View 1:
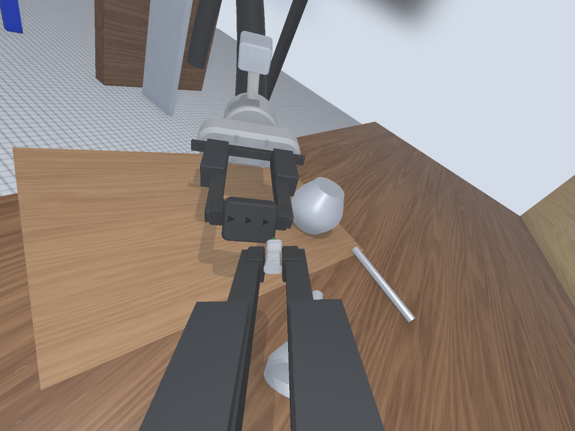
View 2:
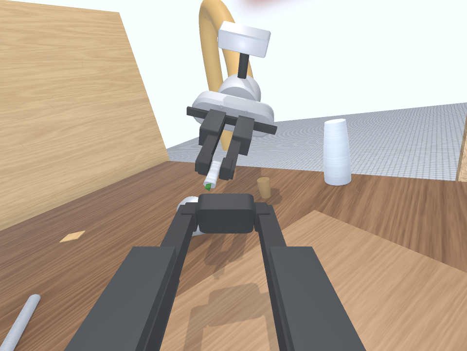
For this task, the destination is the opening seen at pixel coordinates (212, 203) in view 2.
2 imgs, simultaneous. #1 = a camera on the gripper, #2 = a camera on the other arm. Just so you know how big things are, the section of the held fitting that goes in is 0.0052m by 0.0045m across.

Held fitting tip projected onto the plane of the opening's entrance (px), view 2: (205, 208)
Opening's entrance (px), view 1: (265, 222)
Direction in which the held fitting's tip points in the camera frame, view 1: [-0.02, -0.37, 0.93]
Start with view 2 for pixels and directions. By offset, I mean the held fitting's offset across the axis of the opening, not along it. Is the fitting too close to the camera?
No.
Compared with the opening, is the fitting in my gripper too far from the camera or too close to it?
It's too far from the camera.
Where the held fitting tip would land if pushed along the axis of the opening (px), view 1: (271, 229)
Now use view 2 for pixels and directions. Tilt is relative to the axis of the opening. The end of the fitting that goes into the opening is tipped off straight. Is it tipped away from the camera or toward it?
toward
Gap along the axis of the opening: 20.9 mm
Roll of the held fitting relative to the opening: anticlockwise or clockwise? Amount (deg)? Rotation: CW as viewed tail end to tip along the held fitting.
Hard to tell from this view: probably between 20° clockwise and 18° anticlockwise. A closer look or another angle would help.
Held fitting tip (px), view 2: (208, 189)
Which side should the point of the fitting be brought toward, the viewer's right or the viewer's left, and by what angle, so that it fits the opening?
The viewer's right, 9°
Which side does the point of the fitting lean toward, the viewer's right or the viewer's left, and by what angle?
The viewer's left, 9°
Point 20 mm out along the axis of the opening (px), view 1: (267, 231)
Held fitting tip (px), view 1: (274, 240)
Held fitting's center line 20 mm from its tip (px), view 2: (212, 174)
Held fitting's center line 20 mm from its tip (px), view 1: (273, 253)
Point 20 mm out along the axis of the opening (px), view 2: (213, 185)
